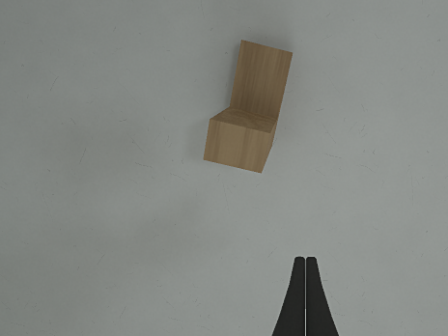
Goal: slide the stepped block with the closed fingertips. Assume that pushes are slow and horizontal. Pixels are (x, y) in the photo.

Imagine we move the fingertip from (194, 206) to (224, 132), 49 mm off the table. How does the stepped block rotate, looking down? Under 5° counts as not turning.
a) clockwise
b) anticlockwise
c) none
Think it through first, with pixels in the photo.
In the photo, it goes mostly up.
The center of mass is at (250, 117). Projected to the push's height, it's at (244, 123).
The push's line passes left of the center of mass.
Pushing up, left of the center of mass, turns it clockwise.
Answer: a
